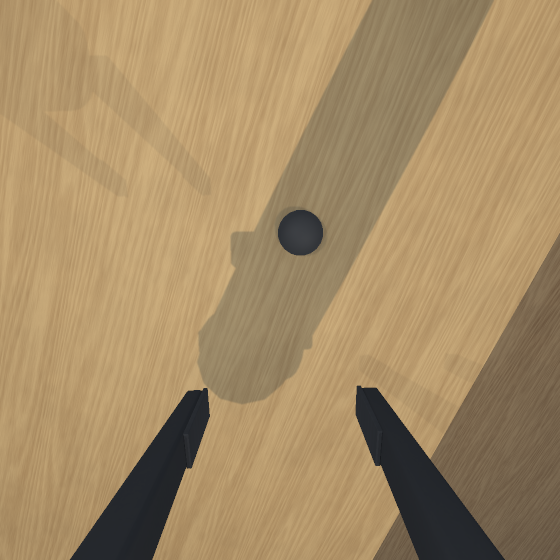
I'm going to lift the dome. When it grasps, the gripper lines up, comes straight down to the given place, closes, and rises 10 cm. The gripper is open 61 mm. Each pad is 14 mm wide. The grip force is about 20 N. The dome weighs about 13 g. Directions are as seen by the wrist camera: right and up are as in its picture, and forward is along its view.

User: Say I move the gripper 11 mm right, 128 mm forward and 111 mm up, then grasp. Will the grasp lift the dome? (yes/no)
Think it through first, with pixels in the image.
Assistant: Open fingertips: (258, 211) and (328, 210)
Their height above the table: 23 mm
Way in: clear.
Between the pads: nothing. They close 6 mm short of it.
Answer: no
